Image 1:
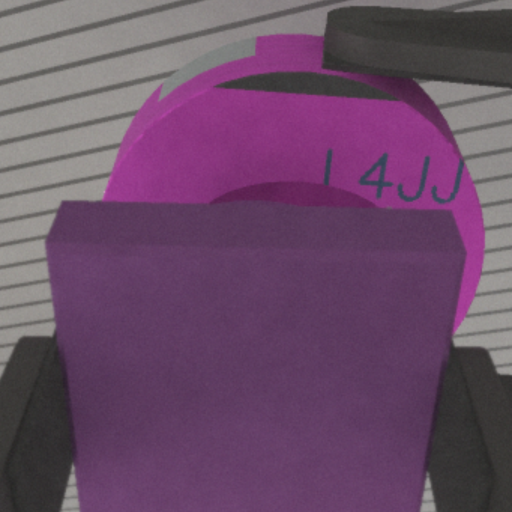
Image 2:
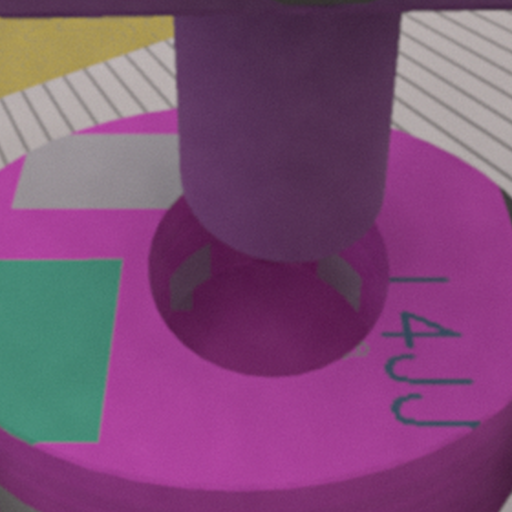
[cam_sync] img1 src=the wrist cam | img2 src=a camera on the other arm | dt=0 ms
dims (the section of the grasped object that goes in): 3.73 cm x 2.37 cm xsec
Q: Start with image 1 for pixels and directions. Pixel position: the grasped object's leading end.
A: (255,261)

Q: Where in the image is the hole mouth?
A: (294,250)

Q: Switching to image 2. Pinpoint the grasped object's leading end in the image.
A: (281,167)

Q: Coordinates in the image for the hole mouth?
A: (268,257)

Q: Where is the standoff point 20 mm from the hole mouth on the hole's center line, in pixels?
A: (271,101)

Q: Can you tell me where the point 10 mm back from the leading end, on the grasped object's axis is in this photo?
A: (283,89)

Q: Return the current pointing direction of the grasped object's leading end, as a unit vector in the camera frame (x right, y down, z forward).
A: [-0.01, 0.76, 0.65]

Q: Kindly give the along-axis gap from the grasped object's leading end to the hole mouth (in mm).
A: 7.6

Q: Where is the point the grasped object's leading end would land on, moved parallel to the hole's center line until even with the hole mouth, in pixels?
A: (280,222)

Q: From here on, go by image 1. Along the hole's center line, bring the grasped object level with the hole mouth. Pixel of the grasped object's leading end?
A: (256,240)

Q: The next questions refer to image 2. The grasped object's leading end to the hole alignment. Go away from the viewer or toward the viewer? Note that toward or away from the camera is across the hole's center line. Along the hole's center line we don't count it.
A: toward

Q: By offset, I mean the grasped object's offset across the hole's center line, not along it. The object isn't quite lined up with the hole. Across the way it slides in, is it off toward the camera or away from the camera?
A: away

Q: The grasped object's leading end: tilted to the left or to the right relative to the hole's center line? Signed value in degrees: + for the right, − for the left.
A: 0

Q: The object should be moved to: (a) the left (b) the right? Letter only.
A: a

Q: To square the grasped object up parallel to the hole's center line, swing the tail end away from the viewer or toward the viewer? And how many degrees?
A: 0 degrees

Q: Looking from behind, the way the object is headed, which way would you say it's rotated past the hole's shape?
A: Counterclockwise.

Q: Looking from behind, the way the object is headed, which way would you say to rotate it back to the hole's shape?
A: Clockwise.

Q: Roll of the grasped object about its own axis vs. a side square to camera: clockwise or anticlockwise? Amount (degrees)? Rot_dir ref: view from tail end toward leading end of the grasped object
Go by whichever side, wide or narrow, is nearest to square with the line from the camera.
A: 5 degrees anticlockwise
